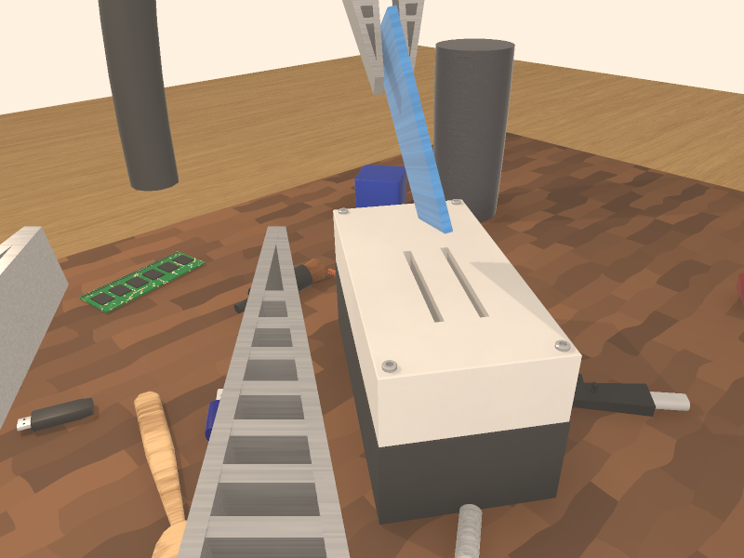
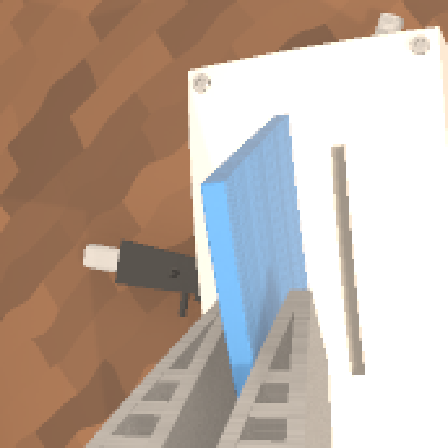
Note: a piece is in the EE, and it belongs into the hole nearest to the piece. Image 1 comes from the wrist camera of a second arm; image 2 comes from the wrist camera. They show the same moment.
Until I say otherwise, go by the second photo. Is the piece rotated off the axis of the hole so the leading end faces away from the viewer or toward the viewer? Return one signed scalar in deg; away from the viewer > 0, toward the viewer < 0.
15.9
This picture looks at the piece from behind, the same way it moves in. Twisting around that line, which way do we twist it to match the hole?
Counterclockwise.
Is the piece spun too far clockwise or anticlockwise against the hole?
clockwise
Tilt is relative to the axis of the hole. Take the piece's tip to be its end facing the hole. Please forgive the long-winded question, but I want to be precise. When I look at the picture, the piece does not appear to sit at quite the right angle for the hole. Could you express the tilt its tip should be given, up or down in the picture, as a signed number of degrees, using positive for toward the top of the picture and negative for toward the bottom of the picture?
-16.4°
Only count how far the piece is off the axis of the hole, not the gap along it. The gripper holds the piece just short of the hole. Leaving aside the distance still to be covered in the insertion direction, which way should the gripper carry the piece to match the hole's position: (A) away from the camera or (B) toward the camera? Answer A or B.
B
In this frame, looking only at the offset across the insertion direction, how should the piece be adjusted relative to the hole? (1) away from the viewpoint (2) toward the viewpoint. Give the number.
2
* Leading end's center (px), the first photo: (433, 224)
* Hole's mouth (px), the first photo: (421, 282)
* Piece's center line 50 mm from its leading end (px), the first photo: (404, 110)
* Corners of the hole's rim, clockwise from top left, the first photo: (402, 251), (410, 250), (444, 321), (434, 322)
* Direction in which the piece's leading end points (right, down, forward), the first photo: [0.27, 0.94, 0.20]
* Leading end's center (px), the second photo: (296, 246)
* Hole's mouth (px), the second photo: (346, 259)
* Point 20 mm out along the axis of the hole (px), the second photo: (325, 257)
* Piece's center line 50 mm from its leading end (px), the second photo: (273, 318)
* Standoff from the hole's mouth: 30.9 mm
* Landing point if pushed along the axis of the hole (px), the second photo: (332, 250)
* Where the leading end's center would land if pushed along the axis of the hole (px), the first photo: (431, 285)
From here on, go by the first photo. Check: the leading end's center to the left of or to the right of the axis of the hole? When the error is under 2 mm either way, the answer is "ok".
Right
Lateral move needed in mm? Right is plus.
-4.7 mm
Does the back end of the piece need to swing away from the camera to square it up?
No
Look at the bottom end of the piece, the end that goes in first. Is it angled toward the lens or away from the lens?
toward
